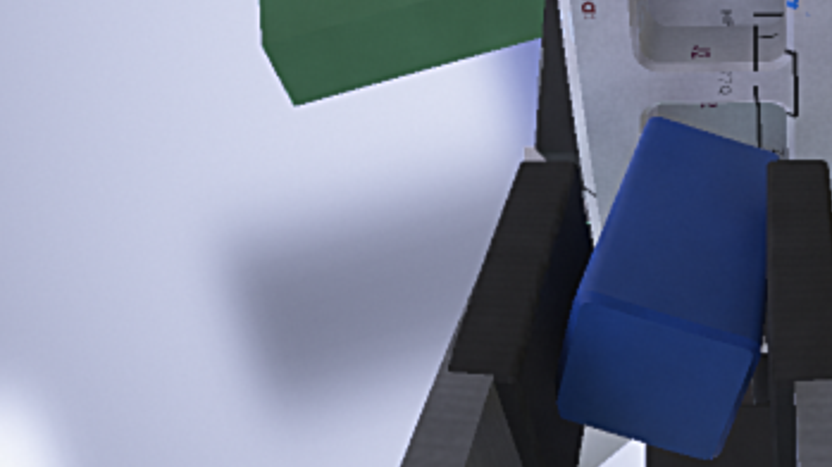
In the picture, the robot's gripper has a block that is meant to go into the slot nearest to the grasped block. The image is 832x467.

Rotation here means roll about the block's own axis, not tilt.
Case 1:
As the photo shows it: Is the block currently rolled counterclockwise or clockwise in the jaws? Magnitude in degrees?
19° clockwise

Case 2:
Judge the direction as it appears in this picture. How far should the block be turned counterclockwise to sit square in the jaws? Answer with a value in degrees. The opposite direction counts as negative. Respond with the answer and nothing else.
+19

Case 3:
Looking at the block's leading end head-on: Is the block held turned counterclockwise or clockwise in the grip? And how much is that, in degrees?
19° counterclockwise

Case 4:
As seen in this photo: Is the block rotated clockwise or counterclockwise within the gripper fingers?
clockwise
